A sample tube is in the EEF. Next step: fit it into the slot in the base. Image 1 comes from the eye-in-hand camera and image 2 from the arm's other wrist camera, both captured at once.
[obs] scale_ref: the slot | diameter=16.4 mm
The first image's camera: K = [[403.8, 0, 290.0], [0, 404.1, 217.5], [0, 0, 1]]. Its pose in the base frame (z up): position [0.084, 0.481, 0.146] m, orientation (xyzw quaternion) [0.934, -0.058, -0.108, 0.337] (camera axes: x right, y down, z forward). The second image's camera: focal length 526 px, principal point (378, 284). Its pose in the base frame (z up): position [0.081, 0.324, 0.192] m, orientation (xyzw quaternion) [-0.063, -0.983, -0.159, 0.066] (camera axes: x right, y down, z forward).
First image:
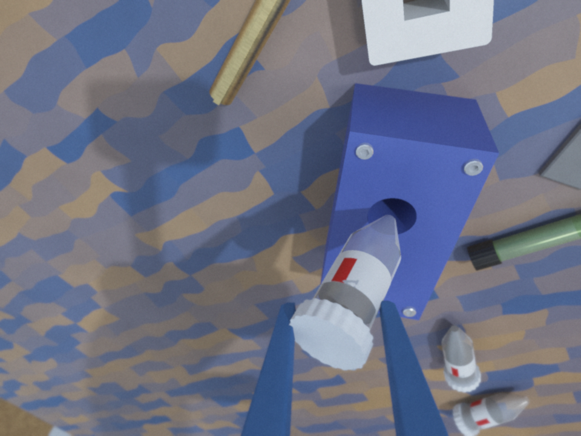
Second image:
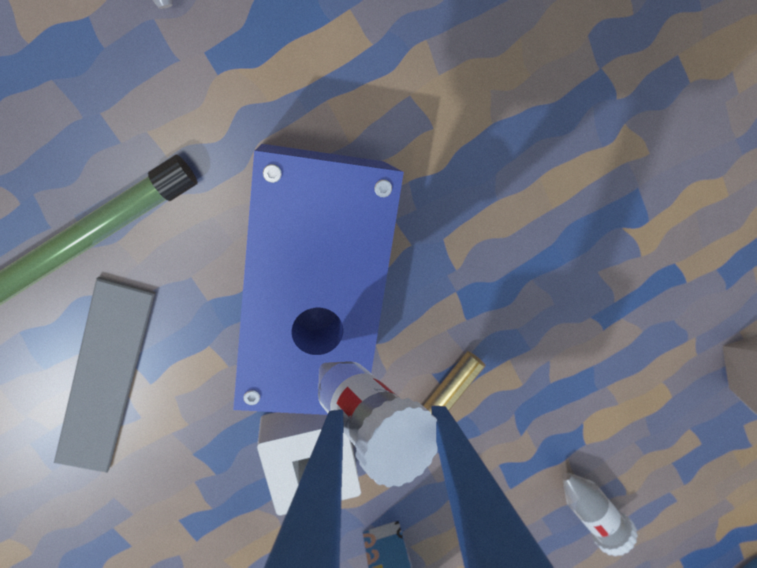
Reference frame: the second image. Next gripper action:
Swing the sample tube's back end 19 deg left, pivoting on its leading end. Shift the sample tube 1 mm left and 8 mm to the near side. Then slide it straight in.
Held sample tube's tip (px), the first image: (389, 219)
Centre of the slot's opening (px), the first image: (391, 217)
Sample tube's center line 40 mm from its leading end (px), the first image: (337, 319)
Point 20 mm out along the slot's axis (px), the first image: (393, 259)
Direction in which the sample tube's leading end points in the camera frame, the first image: [0.47, -0.62, 0.63]
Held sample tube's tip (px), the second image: (325, 368)
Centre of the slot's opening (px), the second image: (317, 331)
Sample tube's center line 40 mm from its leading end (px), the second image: (388, 432)
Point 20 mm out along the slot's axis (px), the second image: (320, 359)
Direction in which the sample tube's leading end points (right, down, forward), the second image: [-0.47, -0.24, 0.85]
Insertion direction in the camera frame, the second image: [-0.15, -0.31, 0.94]
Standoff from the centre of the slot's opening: 11 mm
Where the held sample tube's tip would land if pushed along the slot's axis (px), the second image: (323, 353)
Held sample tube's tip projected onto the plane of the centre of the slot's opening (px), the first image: (388, 199)
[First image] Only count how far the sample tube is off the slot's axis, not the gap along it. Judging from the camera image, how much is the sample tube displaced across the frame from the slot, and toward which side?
1 mm toward the left
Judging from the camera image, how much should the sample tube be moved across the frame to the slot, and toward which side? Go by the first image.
1 mm toward the right
